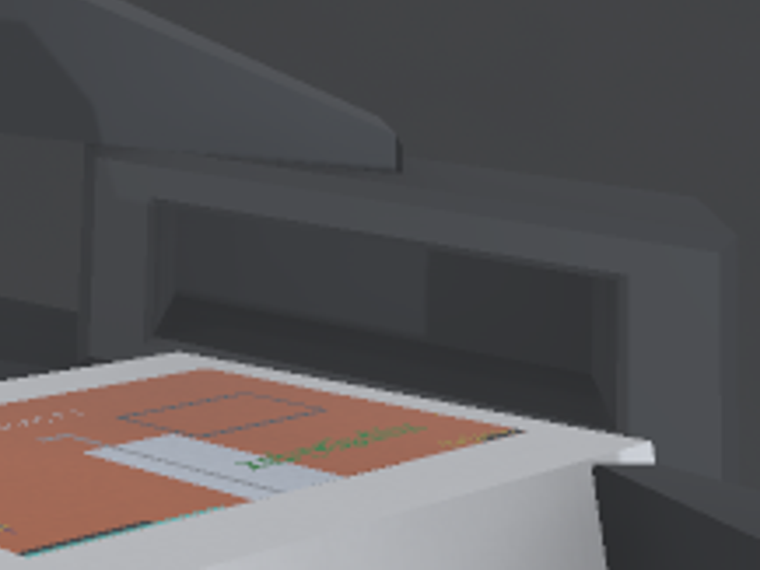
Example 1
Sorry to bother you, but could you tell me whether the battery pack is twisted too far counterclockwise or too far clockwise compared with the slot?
Counterclockwise
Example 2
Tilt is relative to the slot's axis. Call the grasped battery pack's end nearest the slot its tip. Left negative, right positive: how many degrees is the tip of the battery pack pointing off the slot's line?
32.1°
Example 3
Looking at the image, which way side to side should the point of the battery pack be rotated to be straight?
Left
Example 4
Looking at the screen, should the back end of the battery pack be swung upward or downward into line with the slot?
downward
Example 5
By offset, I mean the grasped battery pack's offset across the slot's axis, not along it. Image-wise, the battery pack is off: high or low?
Low
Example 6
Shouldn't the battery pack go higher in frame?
Yes
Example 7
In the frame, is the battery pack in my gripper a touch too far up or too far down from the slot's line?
down
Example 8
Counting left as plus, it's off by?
-1.8 mm
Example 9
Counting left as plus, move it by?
1.8 mm
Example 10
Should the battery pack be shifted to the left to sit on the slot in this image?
Yes
